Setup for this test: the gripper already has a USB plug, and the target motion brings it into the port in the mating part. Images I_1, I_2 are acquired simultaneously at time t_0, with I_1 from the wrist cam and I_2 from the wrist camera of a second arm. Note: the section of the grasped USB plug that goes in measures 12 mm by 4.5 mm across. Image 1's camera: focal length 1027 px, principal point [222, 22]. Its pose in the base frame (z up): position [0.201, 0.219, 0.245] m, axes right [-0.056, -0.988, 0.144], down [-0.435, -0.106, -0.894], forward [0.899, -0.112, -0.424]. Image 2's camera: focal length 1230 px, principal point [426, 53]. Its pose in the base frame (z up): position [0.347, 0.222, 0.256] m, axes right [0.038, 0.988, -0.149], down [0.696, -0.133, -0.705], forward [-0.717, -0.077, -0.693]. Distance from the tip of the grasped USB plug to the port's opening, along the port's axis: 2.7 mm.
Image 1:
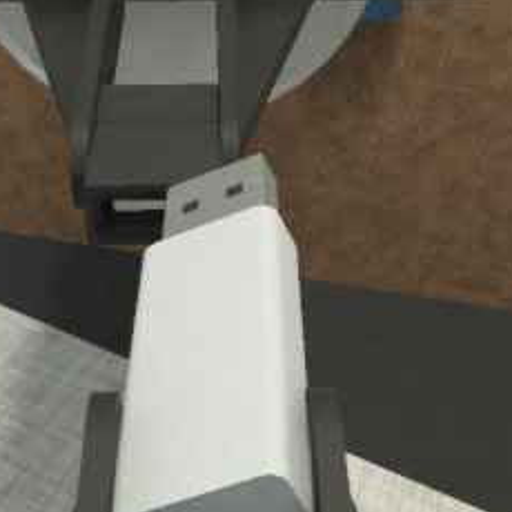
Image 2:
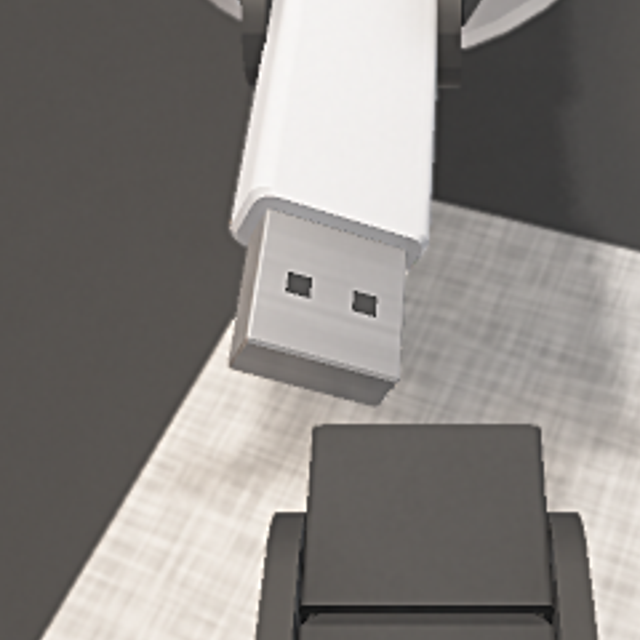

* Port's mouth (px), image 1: [153, 215]
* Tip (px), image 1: [222, 184]
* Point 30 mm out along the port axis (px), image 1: [140, 417]
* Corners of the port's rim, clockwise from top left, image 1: [101, 199], [205, 198], [205, 230], [103, 232]
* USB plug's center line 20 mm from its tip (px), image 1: [218, 302]
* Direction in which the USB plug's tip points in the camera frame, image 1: [0.02, -0.43, 0.90]
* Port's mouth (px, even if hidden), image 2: [426, 457]
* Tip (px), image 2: [313, 376]
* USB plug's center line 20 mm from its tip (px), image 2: [337, 166]
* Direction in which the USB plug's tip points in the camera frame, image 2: [-0.04, 0.70, -0.72]
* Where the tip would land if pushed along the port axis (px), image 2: [311, 409]
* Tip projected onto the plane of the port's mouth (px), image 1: [221, 170]
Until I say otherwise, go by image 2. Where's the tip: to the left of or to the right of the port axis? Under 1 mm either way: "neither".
Left
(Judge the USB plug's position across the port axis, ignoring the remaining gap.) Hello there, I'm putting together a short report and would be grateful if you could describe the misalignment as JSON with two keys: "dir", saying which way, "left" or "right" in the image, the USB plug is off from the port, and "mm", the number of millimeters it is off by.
{"dir": "left", "mm": 9}
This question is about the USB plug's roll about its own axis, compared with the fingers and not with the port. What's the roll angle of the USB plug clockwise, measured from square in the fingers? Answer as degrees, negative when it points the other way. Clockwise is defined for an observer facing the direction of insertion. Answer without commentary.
-25
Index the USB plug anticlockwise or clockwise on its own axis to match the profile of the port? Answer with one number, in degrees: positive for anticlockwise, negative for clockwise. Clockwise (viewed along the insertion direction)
-25
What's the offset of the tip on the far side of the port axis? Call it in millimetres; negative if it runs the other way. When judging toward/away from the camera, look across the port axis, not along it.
-6
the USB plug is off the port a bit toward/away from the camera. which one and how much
toward, 6 mm
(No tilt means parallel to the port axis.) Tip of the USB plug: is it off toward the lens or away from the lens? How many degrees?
Away from the lens, 3°
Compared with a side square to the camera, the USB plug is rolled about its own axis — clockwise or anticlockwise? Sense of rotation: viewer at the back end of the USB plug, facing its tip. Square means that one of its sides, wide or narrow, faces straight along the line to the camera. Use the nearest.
Anticlockwise
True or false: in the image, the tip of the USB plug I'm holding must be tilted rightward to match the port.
True
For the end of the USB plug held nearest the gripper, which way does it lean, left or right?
right
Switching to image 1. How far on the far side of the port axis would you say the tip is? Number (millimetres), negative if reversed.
-7
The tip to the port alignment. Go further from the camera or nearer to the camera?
Further
